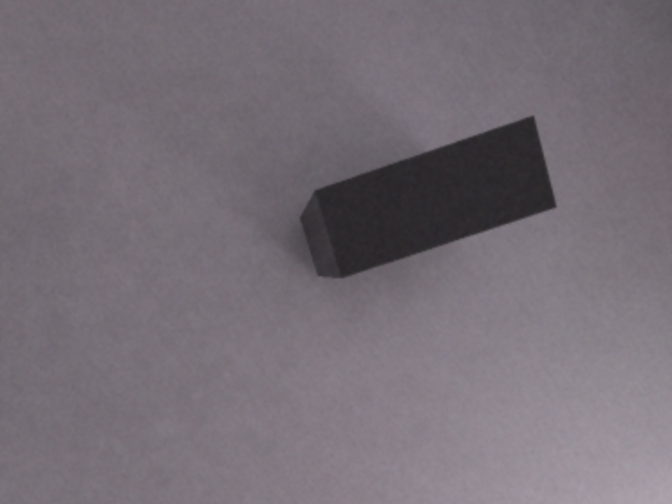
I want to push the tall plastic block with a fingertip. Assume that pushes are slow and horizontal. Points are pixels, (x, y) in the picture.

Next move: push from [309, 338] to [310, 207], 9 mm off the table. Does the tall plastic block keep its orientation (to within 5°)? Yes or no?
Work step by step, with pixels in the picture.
In the picture, it goes mostly up.
The center of mass is at [402, 213]. Projected to the push's height, it's at [383, 221].
The push's line passes left of the center of mass.
Pushing up, left of the center of mass, turns it clockwise.
Answer: No
